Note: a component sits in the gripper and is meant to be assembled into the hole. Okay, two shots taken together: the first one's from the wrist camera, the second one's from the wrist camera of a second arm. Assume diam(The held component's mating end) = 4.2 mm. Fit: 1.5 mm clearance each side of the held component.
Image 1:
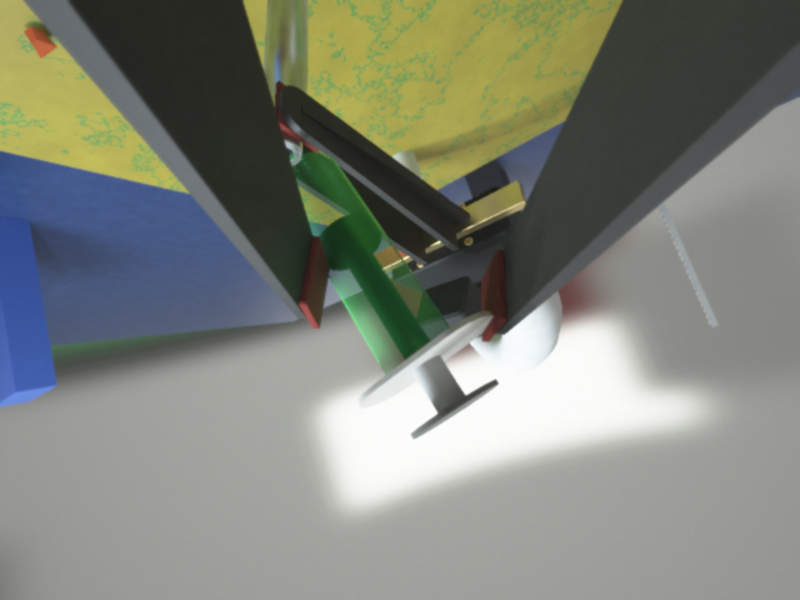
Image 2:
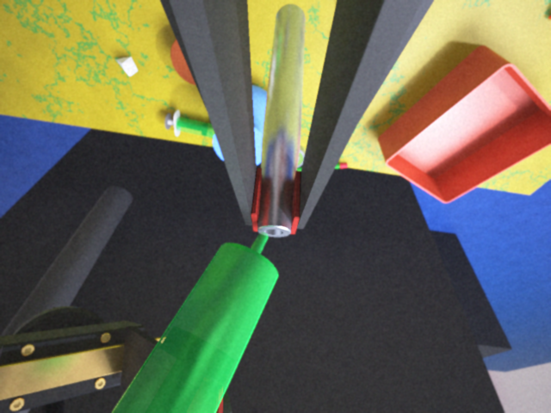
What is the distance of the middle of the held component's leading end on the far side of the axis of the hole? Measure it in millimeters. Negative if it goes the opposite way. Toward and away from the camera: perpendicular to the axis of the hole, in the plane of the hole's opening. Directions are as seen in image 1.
-1.9

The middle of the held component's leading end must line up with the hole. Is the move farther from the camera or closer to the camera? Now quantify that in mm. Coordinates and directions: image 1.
farther, 1.9 mm

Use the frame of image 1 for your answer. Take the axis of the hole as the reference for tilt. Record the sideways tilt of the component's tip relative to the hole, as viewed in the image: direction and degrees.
Left, 23.4°

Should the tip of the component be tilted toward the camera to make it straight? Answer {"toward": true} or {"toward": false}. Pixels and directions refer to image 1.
{"toward": true}
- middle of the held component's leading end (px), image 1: (294, 155)
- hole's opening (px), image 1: (284, 154)
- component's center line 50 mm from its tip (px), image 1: (357, 256)
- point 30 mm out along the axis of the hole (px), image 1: (282, 221)
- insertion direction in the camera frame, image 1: [-0.10, -0.92, 0.39]
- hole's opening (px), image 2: (274, 232)
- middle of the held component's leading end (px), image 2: (264, 234)
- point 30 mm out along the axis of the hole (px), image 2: (267, 314)
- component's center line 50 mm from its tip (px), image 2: (185, 376)
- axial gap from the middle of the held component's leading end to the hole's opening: 1.9 mm
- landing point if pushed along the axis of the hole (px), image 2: (264, 229)
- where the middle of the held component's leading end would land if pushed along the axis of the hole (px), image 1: (294, 151)

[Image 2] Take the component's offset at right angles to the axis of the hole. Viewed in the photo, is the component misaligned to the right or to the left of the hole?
Left

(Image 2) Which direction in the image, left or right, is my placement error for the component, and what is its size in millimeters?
Left, 3.7 mm

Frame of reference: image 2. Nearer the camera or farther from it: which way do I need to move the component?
Farther from it.

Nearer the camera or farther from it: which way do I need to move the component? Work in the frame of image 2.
Farther from it.
